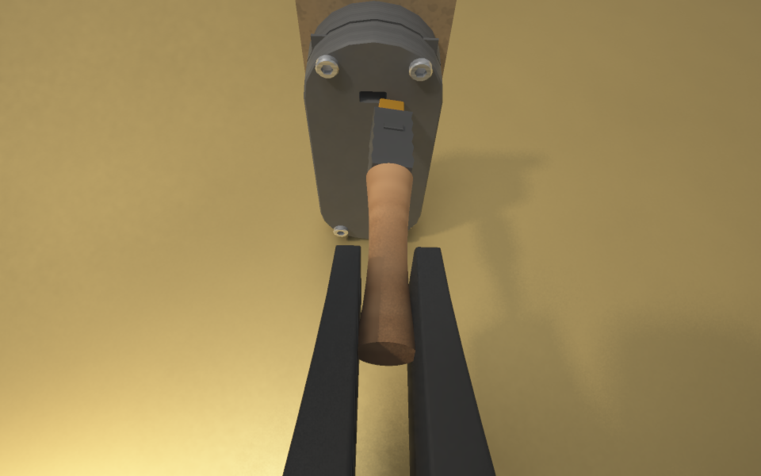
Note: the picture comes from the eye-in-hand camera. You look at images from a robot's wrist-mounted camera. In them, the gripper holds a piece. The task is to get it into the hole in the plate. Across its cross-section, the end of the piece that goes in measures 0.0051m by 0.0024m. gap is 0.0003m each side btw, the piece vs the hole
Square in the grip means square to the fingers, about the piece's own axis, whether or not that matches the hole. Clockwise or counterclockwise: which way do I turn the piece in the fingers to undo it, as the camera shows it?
counterclockwise
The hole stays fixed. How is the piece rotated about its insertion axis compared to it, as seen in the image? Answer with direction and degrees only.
clockwise 6.3 degrees
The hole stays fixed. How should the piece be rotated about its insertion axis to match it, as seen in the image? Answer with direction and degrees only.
counterclockwise 6.3 degrees
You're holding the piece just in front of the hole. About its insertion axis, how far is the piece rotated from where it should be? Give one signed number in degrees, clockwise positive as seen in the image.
+6.3°
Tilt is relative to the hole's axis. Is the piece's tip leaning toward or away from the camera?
It's leaning away from the camera.
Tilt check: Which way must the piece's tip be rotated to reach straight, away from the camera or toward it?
The tip must be rotated 7.9° toward the camera.
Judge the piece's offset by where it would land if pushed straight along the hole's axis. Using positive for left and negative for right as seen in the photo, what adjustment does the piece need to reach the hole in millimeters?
+4 mm
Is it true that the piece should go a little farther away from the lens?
No
